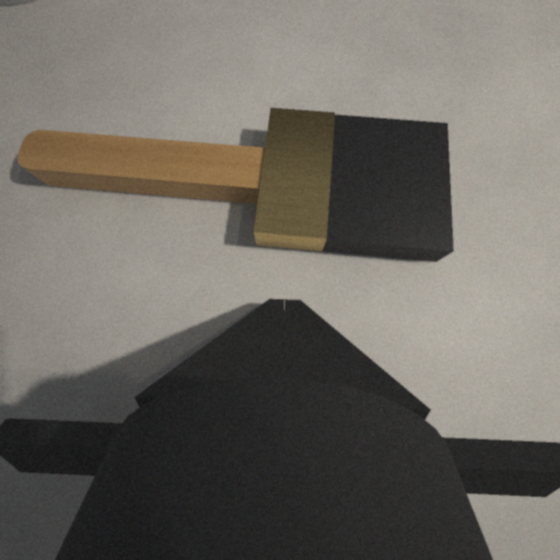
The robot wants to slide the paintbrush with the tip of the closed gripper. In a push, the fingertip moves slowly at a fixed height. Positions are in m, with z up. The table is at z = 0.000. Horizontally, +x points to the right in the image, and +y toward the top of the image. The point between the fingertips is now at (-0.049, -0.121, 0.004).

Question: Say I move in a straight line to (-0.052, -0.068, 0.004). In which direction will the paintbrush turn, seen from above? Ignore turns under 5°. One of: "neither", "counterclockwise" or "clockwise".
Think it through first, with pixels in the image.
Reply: The push goes from (284, 307) to (277, 178).
In the image, it goes mostly up.
The center of mass is at (277, 177).
The push's line passes through the center of mass.
Pushing up, through the center of mass, slides it with almost no turn.
Answer: neither

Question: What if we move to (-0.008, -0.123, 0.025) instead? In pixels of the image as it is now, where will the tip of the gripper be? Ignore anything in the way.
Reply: (422, 303)

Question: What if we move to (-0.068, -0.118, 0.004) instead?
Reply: (232, 300)

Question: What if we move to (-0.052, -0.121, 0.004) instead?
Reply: (276, 307)
